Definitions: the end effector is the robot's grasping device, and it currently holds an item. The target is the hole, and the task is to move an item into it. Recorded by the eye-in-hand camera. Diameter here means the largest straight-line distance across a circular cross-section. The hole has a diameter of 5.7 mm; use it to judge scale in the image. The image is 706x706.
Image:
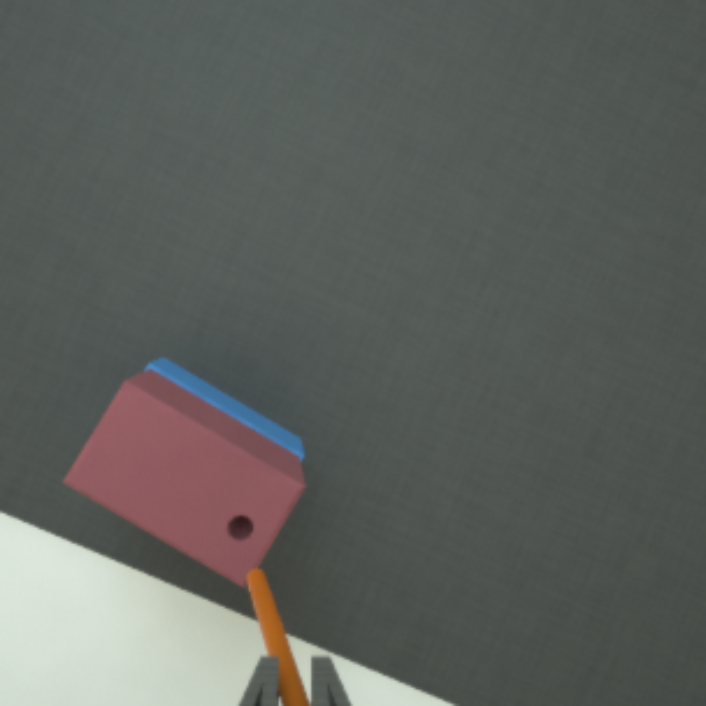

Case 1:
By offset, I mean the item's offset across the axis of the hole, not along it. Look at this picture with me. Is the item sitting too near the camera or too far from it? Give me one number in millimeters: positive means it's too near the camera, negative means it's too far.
-7.4 mm
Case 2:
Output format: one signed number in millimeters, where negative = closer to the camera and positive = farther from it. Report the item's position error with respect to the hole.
7.4
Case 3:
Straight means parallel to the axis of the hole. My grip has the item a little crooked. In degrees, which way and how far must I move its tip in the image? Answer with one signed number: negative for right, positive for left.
-9°
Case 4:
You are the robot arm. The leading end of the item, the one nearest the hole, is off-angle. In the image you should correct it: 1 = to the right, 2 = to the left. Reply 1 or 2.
1
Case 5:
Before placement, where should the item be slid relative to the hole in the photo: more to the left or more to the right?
It should be slid more to the left.
